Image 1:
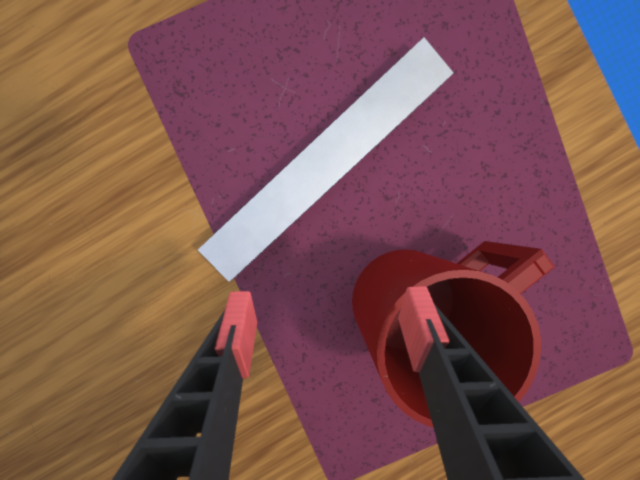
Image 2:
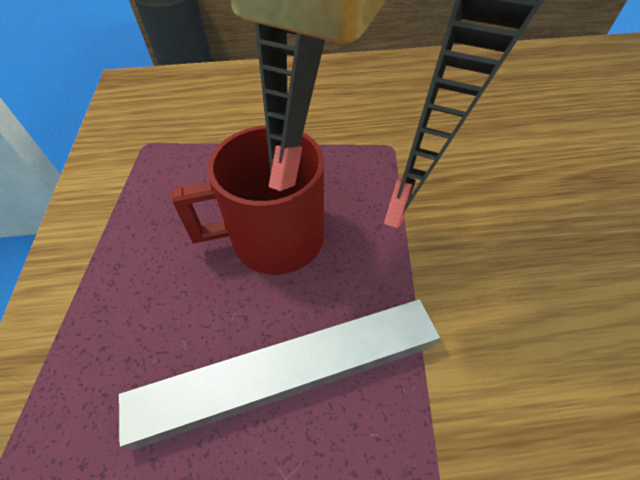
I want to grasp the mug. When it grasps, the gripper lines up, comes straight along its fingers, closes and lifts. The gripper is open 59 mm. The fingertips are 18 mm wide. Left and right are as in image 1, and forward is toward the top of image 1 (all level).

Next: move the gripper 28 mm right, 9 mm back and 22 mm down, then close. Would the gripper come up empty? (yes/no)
no

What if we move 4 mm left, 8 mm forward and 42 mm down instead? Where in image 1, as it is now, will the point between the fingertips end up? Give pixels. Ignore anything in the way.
(315, 268)

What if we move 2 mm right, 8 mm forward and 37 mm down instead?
(329, 267)

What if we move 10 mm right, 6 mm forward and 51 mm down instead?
(341, 267)

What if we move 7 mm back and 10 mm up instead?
(330, 332)

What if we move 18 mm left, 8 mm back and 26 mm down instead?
(288, 306)

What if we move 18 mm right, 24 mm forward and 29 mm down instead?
(361, 239)

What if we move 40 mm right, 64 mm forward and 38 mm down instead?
(402, 161)

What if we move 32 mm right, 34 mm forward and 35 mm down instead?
(387, 218)
